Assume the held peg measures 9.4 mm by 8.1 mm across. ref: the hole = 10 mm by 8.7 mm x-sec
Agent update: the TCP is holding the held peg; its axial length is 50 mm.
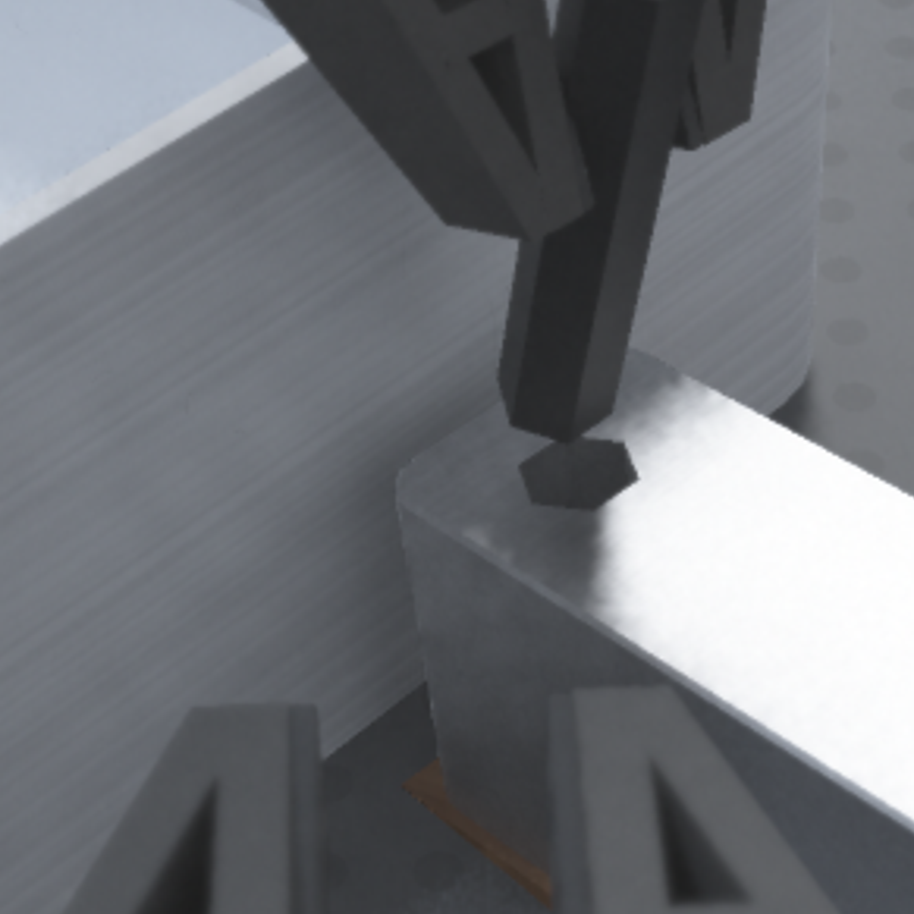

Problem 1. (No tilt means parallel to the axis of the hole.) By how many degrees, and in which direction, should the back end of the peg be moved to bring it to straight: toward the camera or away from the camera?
17.4°, away from the camera

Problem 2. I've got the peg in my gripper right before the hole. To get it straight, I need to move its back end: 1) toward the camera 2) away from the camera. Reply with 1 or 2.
2

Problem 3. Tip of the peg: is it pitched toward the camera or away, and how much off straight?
Away, 17.4°

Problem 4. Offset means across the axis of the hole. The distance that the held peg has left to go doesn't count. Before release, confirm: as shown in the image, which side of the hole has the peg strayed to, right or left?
Left

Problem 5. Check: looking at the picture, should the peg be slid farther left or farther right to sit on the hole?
Farther right

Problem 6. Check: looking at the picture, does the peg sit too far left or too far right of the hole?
Too far left

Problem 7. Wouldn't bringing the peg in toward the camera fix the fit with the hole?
Yes

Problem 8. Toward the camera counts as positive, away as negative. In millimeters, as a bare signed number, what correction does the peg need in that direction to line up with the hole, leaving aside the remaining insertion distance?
3.1

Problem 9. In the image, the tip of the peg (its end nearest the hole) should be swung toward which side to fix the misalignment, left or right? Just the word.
right

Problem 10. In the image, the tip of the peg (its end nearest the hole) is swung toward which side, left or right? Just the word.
left
